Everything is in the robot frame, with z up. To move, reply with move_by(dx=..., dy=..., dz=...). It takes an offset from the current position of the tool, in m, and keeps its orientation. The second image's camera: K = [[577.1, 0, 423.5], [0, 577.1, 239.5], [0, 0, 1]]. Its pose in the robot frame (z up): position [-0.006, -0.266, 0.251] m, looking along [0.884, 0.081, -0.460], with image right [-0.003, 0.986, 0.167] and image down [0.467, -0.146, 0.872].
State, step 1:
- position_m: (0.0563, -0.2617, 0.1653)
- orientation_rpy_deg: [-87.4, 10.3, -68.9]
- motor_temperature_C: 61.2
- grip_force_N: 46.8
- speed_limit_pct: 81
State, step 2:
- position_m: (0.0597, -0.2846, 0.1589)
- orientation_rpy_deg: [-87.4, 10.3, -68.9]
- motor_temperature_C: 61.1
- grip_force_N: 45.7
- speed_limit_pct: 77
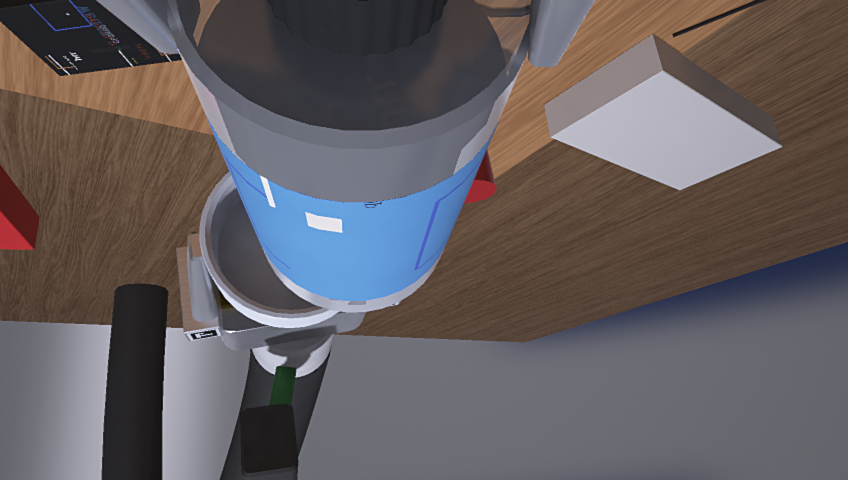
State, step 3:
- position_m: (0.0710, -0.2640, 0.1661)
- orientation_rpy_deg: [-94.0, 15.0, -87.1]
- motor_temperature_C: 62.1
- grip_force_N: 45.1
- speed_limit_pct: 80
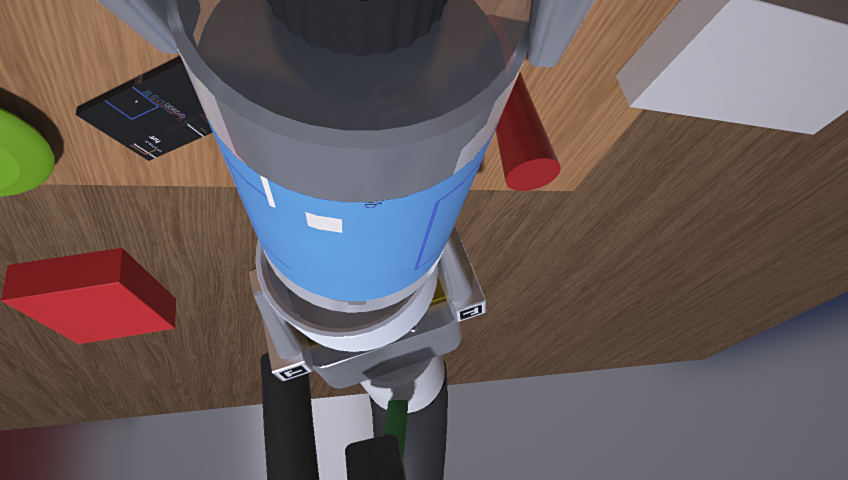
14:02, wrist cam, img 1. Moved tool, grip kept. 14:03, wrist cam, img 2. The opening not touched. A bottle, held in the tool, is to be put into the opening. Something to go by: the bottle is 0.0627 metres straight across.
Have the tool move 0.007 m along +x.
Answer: move_by(dx=0.0070, dy=0.0000, dz=0.0000)
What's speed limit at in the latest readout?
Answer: 80%
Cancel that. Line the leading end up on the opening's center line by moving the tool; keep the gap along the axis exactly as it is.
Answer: move_by(dx=-0.0004, dy=-0.0119, dz=-0.0113)
